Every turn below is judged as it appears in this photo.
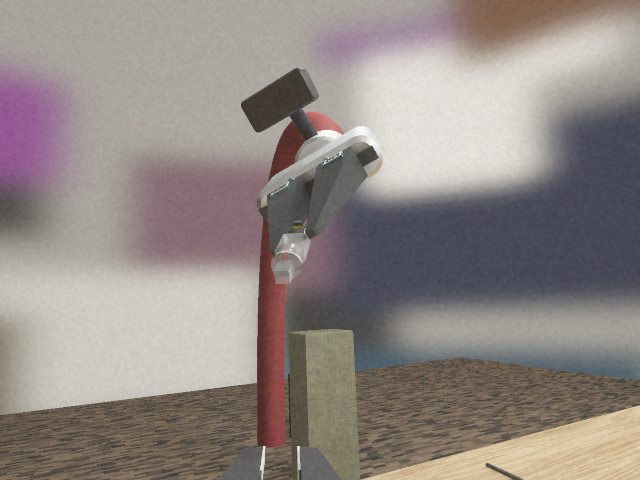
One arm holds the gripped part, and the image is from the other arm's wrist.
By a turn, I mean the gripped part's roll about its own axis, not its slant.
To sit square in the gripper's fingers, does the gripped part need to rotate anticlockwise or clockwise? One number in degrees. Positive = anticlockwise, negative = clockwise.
25
